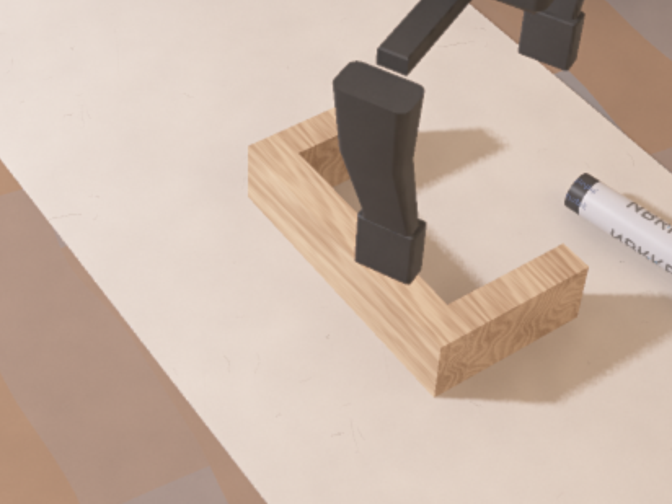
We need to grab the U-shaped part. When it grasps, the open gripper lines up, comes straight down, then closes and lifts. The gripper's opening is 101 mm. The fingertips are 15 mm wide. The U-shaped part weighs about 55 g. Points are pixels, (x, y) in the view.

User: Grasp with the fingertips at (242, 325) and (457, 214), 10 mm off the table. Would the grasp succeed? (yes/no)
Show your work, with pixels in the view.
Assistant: Way in: clear.
The fingers overlap it by 18 mm from their tips.
Width at the pads: 13 mm
Once gripped, the pads press on it head-on.
Weight: about 55 g
Center of mass: (386, 241), 16 mm horizontally from the middle of where it's gripped
The pads can hold that.
Answer: yes
